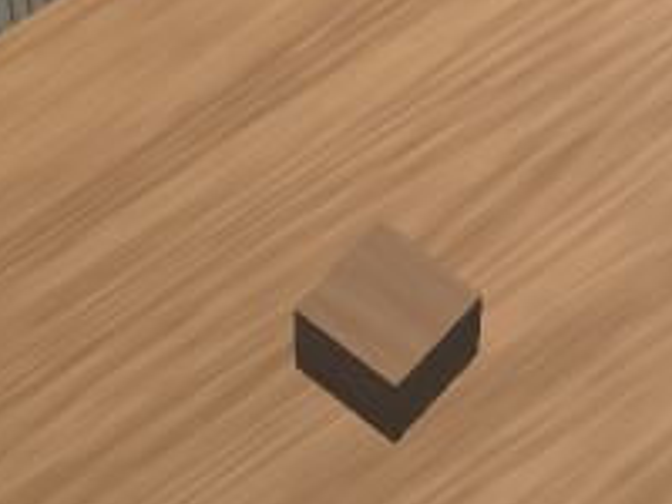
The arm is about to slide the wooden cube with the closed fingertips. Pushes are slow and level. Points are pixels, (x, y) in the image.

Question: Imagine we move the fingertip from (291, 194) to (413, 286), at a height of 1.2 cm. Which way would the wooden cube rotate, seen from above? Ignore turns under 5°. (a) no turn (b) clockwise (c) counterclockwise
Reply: b
